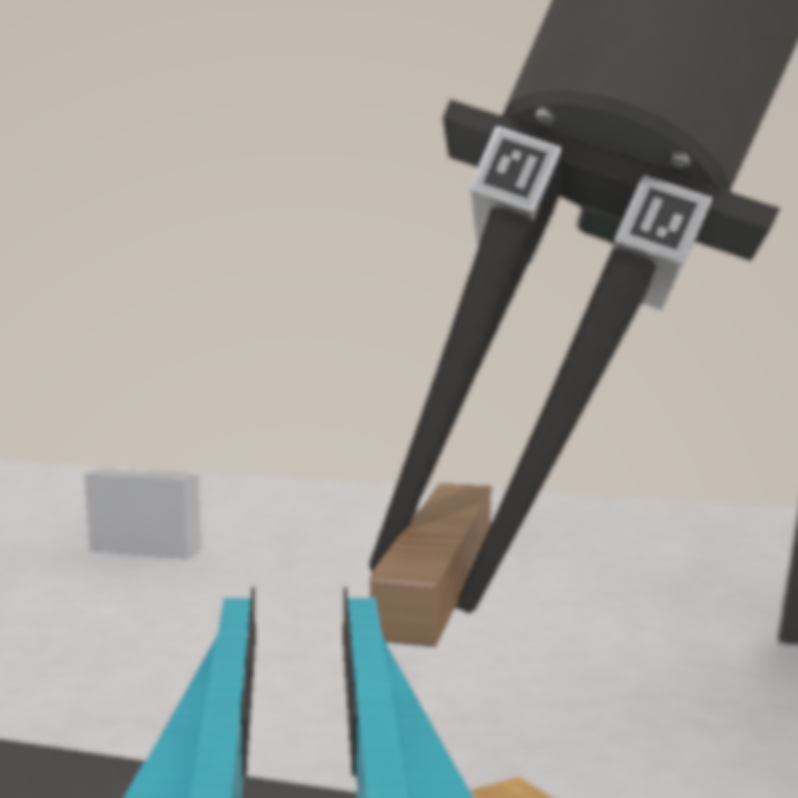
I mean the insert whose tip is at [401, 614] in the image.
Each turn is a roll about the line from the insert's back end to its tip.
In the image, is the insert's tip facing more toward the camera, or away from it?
Toward

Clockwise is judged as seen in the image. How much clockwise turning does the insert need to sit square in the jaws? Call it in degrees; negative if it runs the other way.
+18.5
